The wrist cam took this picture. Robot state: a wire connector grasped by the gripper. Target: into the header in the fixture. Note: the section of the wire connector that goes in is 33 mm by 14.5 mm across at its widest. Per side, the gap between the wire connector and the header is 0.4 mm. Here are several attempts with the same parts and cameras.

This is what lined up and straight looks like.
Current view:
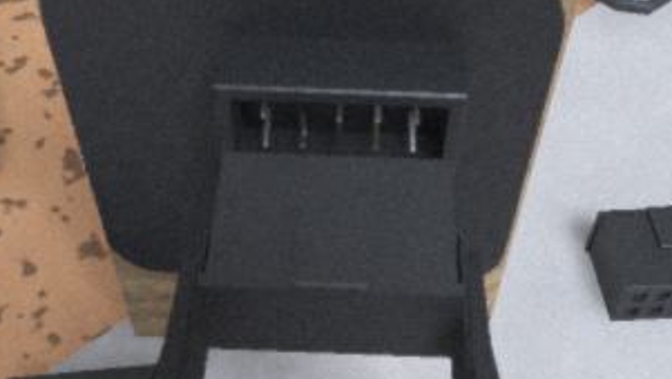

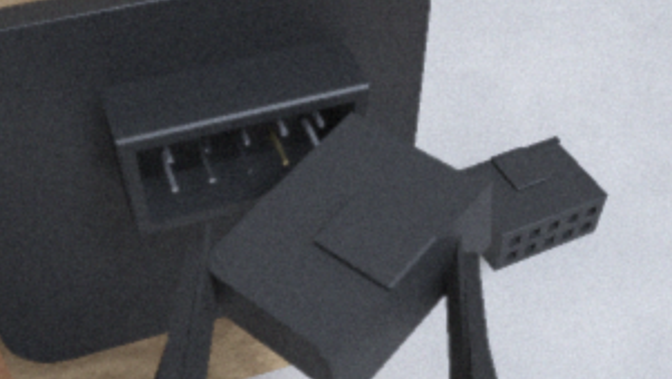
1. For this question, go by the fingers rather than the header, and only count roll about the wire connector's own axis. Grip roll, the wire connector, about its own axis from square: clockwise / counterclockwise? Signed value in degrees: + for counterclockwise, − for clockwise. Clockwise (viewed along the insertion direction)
14
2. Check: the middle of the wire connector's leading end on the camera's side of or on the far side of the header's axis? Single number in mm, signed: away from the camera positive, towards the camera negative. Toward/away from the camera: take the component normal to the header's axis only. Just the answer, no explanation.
2
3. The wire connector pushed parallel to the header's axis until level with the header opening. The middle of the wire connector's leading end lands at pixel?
[265, 169]

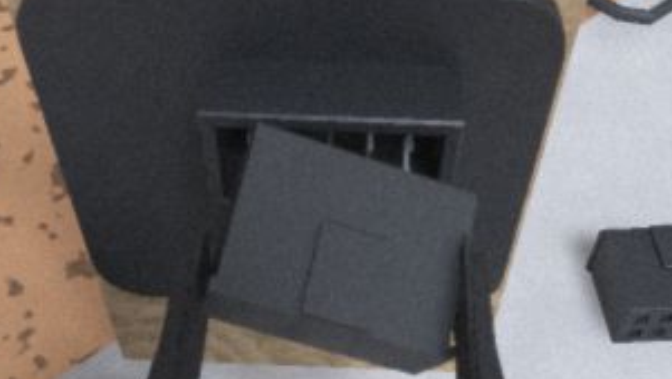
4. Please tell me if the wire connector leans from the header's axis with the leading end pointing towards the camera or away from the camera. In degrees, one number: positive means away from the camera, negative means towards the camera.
-20
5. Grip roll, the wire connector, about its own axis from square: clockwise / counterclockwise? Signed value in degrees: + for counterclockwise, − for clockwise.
-16
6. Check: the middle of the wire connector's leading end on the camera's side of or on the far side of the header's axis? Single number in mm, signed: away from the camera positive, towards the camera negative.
-2
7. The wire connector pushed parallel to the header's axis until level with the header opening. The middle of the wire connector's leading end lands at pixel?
[357, 157]

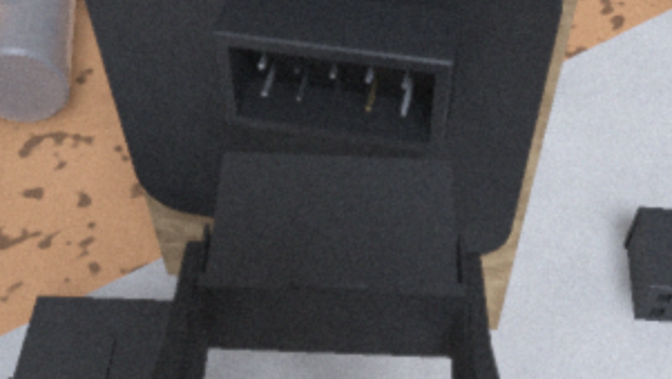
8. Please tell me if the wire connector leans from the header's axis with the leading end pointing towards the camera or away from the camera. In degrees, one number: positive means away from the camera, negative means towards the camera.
4
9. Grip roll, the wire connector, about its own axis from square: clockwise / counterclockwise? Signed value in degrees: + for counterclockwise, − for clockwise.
0
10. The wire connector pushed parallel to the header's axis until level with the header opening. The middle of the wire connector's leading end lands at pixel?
[361, 101]

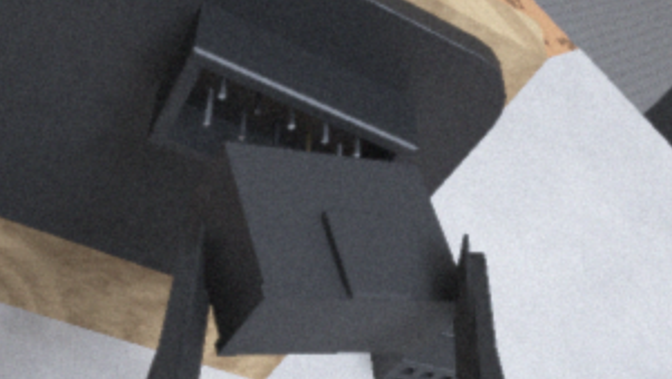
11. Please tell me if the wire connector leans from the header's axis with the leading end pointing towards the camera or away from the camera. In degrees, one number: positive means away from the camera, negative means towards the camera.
-11
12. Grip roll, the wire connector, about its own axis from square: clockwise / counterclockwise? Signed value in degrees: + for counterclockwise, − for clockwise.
-29
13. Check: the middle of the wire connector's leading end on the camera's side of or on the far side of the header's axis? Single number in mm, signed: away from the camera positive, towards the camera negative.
-2
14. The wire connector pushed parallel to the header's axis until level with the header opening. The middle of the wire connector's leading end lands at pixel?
[305, 135]

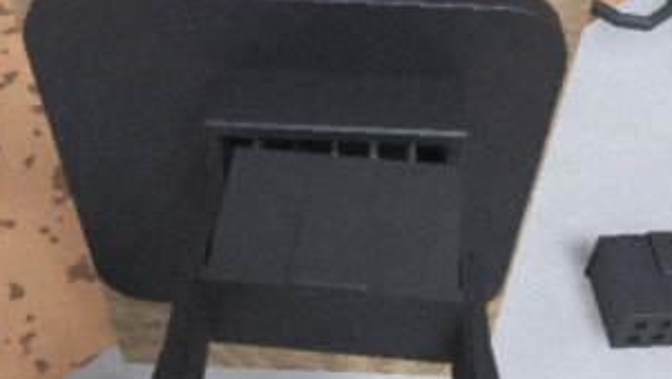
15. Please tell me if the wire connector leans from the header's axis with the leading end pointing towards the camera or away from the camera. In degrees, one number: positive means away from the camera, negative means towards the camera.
0
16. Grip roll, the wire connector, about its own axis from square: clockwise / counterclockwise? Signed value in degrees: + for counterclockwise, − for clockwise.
0
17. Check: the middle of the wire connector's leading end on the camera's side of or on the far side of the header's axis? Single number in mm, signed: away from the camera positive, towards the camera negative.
0
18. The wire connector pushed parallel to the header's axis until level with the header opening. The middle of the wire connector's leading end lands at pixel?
[347, 178]

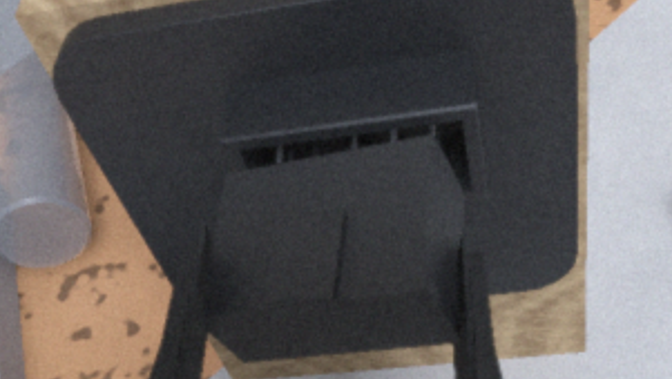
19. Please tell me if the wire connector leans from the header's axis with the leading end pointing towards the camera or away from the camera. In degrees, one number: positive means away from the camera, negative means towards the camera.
-8
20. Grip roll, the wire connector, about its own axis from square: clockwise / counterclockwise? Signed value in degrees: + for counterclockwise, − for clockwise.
25
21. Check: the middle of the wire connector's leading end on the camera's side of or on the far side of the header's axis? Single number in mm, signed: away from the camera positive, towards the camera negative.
-2
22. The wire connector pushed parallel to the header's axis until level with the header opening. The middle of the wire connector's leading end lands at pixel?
[345, 162]

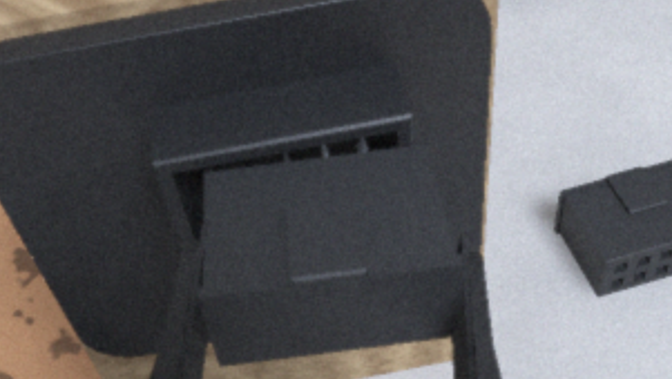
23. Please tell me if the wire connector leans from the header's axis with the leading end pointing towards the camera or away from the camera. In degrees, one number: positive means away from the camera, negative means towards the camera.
3
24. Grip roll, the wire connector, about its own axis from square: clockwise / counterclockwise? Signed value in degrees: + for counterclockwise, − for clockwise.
6
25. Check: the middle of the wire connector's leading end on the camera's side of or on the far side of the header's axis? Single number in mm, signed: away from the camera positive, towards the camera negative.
1
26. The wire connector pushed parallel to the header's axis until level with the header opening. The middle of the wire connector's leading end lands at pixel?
[319, 185]
